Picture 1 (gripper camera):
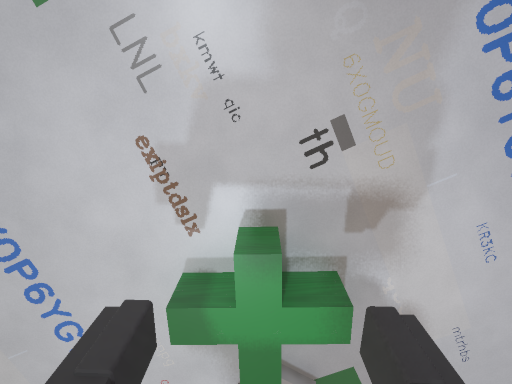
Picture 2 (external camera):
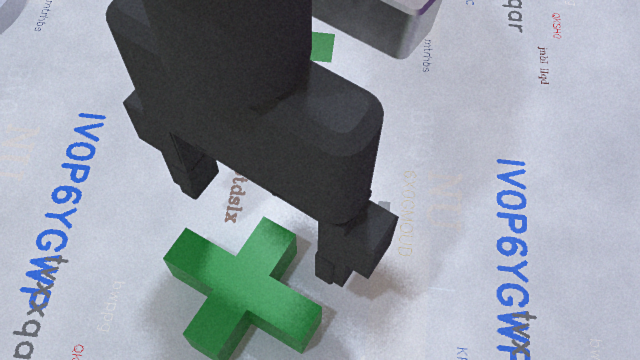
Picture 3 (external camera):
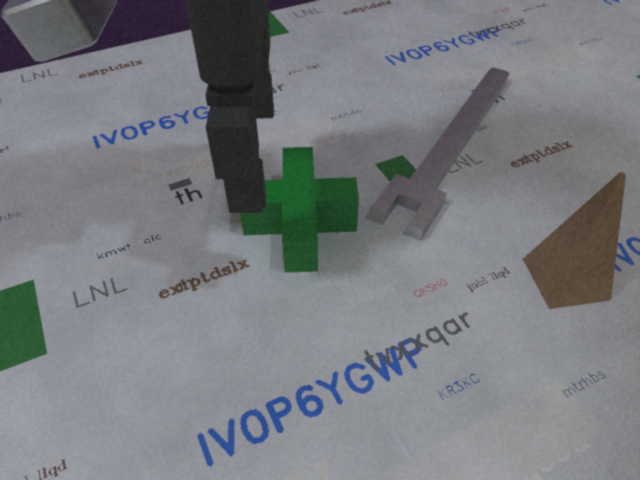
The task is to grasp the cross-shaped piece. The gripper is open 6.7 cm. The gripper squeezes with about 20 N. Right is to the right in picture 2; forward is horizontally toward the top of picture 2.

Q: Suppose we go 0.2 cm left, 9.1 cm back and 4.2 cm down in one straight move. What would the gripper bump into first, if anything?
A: The cross-shaped piece
